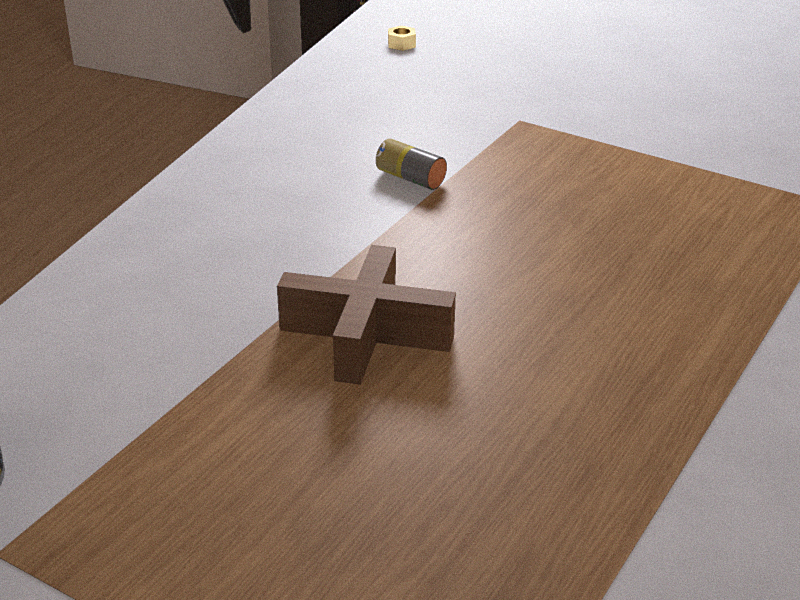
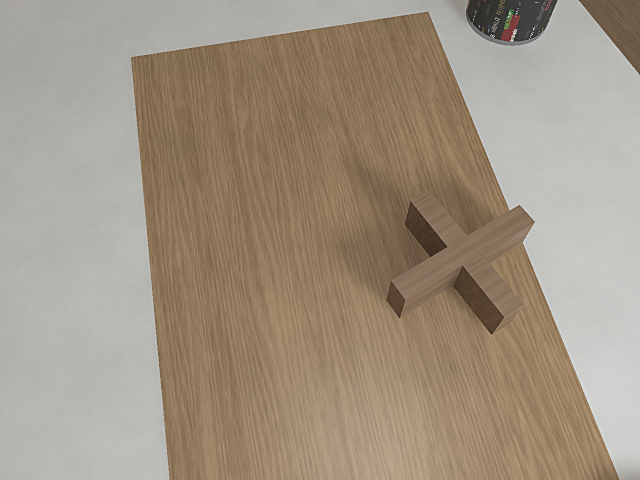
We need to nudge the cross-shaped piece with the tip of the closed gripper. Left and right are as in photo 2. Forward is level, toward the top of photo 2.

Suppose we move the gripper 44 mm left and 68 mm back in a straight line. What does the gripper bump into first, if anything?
Nothing
